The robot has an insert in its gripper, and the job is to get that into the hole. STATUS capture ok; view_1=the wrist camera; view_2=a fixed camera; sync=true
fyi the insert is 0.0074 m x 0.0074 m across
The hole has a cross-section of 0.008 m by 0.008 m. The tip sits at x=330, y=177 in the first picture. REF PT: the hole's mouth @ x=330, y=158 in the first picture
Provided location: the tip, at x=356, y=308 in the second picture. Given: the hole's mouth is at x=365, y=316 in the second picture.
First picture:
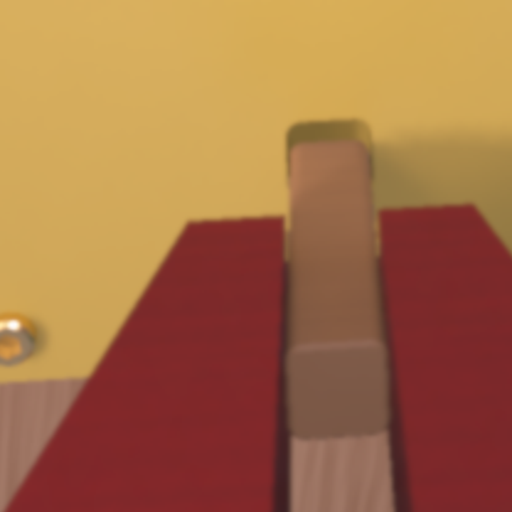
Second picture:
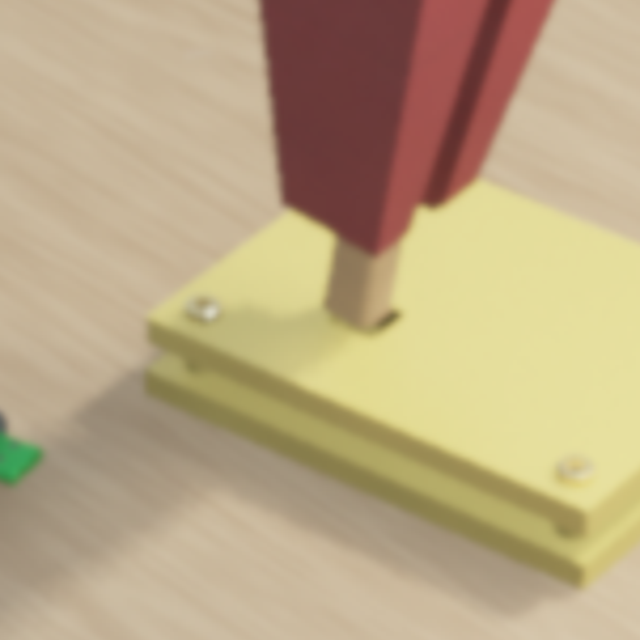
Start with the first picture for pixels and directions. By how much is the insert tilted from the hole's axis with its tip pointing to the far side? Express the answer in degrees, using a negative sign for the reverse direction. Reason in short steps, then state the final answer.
If it were straight, the insert would be seen about 37° from end-on
It's seen about 29° from end-on
Its tail end leans 37 - 29 = 8° to the near side, so its tip points to the far side
So: 8
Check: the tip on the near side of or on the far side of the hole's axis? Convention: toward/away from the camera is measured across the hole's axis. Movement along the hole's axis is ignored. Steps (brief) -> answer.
The first picture: tip at x=330, y=177, hole at x=330, y=158
The second picture: tip at x=356, y=308, hole at x=365, y=316
Let g be the gap along the axis, d the offset away from the first picture's camera, and s the offset to the right in the first picture
s ≈ 0.0 mm
In the first picture it looks 1.6 mm out along the axis: 0.59 g + 0.8 d = 1.6
In the second picture it looks -1.3 mm across the axis (right is positive): -0.82 d - 0.57 s = -1.3
Solving: g = 0.6 mm, d = 1.6 mm
So: far side
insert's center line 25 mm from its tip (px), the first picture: x=336, y=353
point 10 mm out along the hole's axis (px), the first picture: x=332, y=232
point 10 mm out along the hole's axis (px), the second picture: x=367, y=253
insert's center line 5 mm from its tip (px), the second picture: x=361, y=279
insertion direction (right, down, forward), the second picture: [0.04, 0.86, 0.51]
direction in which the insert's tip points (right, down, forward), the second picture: [-0.06, 0.80, 0.59]
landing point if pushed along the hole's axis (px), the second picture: x=356, y=312
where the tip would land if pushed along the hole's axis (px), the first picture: x=330, y=172
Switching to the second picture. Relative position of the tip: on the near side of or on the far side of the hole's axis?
far side
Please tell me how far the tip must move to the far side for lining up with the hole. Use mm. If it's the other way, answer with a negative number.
-0.9
